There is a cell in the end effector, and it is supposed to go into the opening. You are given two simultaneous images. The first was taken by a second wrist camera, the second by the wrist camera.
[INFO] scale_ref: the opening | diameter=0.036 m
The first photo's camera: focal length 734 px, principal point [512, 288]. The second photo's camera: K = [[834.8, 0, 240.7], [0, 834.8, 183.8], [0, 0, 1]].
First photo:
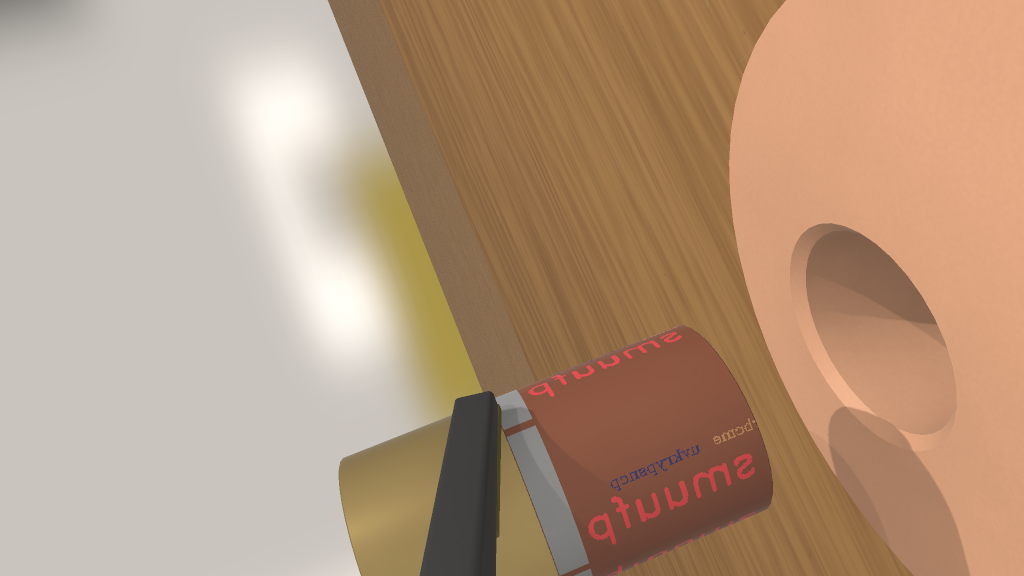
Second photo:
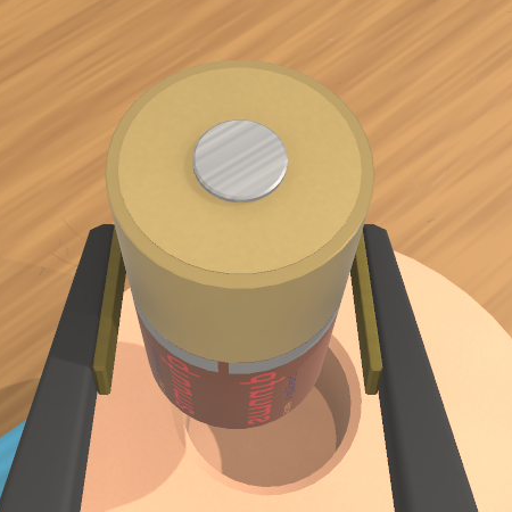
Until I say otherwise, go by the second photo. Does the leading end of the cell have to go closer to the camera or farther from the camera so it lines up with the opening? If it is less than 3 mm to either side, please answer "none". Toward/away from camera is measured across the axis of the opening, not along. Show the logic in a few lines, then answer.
The second photo: tip at [236, 339], opening at [266, 395]
The first photo: tip at [718, 415], opening at [861, 336]
Let g be the gap along the axis, d the offset away from the second photo's camera, and s the offset to the right in the second photo
s ≈ -6.5 mm
In the second photo it looks 9.3 mm out along the axis: 0.29 g + 0.95 d + 0.06 s = 9.3
In the first photo it looks 25.8 mm out along the axis: 0.88 g + 0.33 d - 0.34 s = 25.8
Solving: g = 26.0 mm, d = 2.3 mm
Answer: none
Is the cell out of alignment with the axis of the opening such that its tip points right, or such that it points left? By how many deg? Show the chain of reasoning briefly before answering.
Tip at [236, 339]
50 mm back along its center line: [239, 207]
If it were straight, that would be at [236, 206]
The difference has a component of 2.5 px right
At about 7.49 px/mm, that's 2.5 / 7.49 = 0.3 mm
Its tail end leans asin(0.3 / 50) = 0° that way
Answer: 0°
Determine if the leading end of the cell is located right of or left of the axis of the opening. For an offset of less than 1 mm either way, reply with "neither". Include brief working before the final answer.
Tip at [236, 339], opening at [266, 395]
Gap along the axis ≈ 25.9 mm
Pushed straight in, it lands at [236, 383]
Its miss has a component of 30.9 px left
Scale that way ≈ 4.75 px/mm
Offset = 30.9 / 4.75 = 6.5 mm
Answer: Left
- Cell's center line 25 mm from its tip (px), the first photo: [582, 471]
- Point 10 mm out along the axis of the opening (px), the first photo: [808, 358]
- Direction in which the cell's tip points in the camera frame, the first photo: [0.93, -0.35, 0.11]
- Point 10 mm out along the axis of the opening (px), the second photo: [267, 380]
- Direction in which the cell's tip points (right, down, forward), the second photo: [-0.01, 0.51, 0.86]
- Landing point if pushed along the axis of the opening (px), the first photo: [852, 359]
